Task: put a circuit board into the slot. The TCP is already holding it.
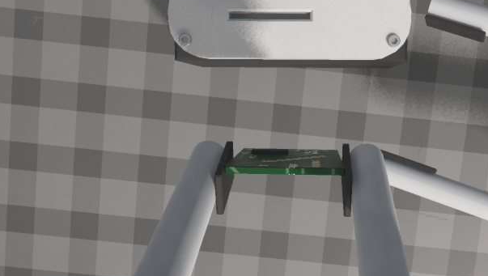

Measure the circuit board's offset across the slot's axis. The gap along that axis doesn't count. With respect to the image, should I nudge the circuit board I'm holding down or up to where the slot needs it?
up
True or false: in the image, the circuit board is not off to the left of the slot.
True
